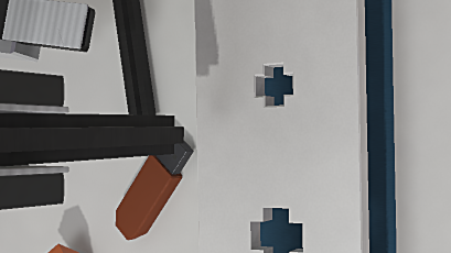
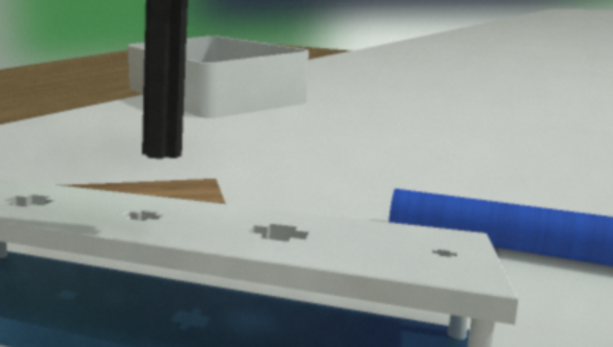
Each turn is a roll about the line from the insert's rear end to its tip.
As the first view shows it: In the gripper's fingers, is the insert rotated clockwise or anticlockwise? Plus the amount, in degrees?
Clockwise, 2 deg
